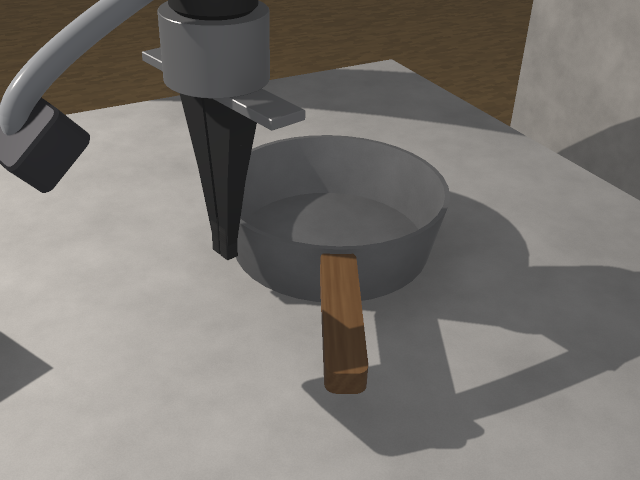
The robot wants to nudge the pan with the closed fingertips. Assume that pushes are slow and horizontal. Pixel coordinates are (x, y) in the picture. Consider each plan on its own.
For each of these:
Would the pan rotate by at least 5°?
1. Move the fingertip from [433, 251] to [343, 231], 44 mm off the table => Yes.
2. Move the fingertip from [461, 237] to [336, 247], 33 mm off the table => Yes.
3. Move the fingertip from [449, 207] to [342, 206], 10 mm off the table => Yes.
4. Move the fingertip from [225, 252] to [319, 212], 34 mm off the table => No.
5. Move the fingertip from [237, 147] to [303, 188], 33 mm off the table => No.
